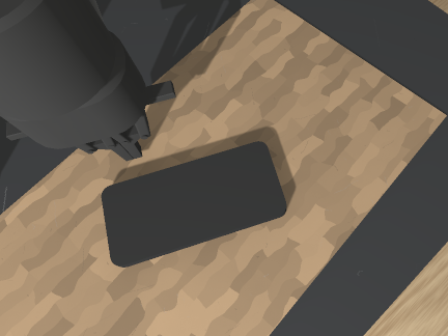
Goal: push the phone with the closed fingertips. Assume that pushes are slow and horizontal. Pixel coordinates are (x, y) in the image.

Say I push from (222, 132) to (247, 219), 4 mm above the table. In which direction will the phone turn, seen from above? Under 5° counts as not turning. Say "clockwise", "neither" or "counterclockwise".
clockwise
